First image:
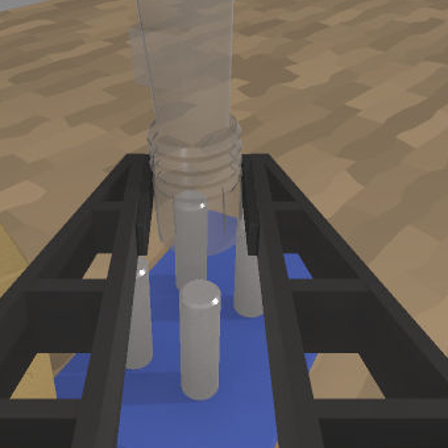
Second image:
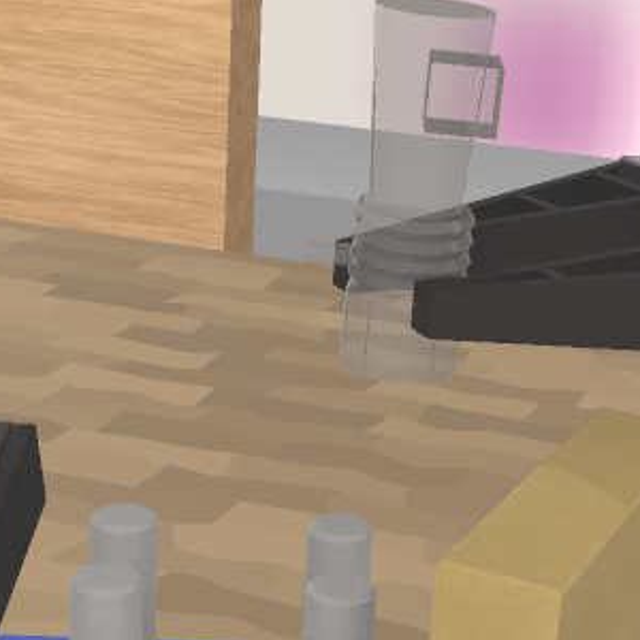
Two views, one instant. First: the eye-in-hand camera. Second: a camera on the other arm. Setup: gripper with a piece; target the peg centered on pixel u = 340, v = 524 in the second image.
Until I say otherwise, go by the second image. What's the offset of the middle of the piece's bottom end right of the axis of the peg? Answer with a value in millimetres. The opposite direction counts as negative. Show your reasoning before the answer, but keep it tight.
Leading end at [398, 362], peg at [340, 524]
Gap along the axis ≈ 27.2 mm
Pushed straight on, it lands at [387, 515]
Its miss has a component of 46.1 px right
Scale that way ≈ 6.0 px/mm
Offset = 46.1 / 6.0 = 7.7 mm
=> +7.7
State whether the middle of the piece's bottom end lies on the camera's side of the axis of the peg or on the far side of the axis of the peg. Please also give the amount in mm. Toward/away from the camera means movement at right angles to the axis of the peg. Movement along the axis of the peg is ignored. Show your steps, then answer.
The second image: leading end at [398, 362], peg at [340, 524]
The first image: leading end at [200, 229], peg at [200, 291]
Let g be the gap along the axis, d the offset away from the second image's camera, and s the offset to the right in the second image
s ≈ 7.7 mm
In the second image it looks 26.7 mm out along the axis: 0.91 g + 0.41 d - 0.01 s = 26.7
In the first image it looks 0.1 mm across the axis (right is positive): 0.86 d - 0.51 s = 0.1
Solving: g = 27.3 mm, d = 4.7 mm
=> far side, 4.7 mm
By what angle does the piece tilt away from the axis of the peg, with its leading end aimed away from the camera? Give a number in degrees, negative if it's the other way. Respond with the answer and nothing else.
+3
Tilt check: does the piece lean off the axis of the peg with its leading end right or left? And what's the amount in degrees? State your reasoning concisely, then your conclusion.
Leading end at [398, 362]
50 mm back along its center line: [430, 55]
If it were straight, that would be at [420, 52]
The difference has a component of 10.2 px right
At about 6.6 px/mm, that's 10.2 / 6.6 = 1.5 mm
Its rear end leans asin(1.5 / 50) = 2° that way, so its leading end points left
=> left, 2°
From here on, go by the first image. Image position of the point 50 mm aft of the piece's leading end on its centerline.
[185, 13]
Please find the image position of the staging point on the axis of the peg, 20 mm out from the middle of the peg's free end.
[200, 230]
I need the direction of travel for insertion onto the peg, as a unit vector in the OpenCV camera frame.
[0.00, 0.87, 0.50]
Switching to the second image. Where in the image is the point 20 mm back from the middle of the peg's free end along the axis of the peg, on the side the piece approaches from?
[347, 411]
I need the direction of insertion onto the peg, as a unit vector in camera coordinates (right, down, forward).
[-0.07, 0.94, 0.34]
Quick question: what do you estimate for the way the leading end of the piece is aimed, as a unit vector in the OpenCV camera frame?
[-0.11, 0.92, 0.38]
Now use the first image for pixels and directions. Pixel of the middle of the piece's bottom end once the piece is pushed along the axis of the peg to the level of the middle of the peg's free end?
[200, 317]
